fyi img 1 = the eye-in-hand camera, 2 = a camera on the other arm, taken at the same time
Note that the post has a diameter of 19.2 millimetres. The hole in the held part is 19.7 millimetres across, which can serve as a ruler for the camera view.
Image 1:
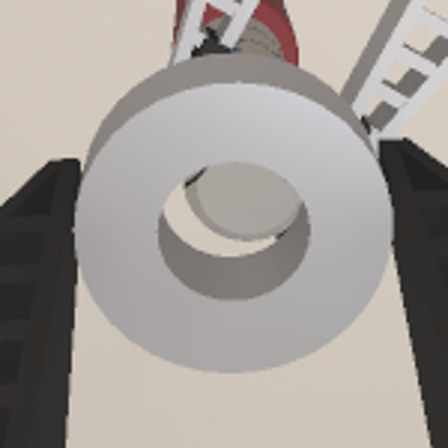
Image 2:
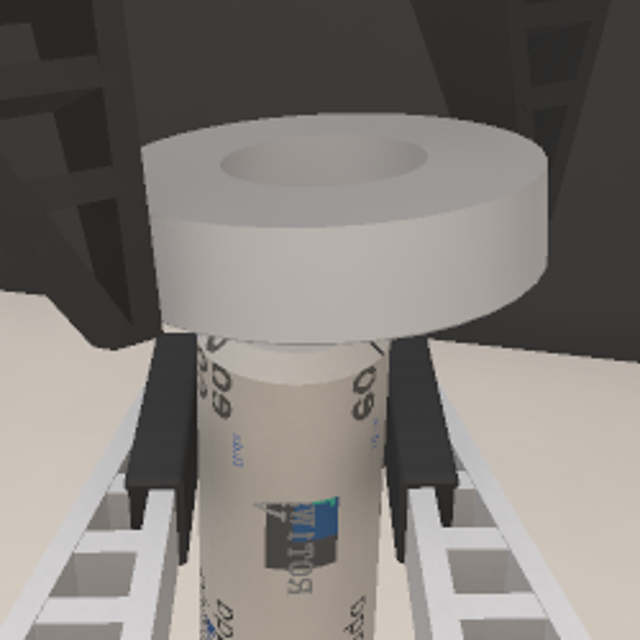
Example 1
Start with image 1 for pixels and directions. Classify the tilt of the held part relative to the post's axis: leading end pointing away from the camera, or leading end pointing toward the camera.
Toward

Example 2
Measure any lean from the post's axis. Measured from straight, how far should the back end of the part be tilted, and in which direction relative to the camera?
6.9°, toward the camera

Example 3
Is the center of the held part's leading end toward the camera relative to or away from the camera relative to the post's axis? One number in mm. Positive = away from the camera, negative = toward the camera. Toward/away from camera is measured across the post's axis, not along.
-1.8

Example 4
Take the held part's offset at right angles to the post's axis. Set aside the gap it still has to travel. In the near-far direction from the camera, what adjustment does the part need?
Move it farther from the camera.

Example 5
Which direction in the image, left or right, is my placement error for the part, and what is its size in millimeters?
Left, 2.6 mm

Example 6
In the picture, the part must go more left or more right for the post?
More right

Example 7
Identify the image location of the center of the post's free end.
(248, 183)

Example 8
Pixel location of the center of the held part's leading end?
(230, 192)

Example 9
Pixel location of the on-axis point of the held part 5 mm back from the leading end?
(232, 212)

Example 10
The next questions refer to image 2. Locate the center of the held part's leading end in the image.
(328, 252)

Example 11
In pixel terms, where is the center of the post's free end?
(294, 311)

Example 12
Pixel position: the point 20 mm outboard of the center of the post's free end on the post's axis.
(298, 118)

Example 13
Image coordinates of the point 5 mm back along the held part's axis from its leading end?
(326, 202)

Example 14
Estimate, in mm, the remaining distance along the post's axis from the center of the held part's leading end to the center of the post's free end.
6.4 mm

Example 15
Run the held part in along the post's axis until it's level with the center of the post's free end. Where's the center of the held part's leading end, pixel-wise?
(326, 312)

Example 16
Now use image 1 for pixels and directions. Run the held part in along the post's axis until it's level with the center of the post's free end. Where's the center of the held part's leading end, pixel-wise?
(229, 172)
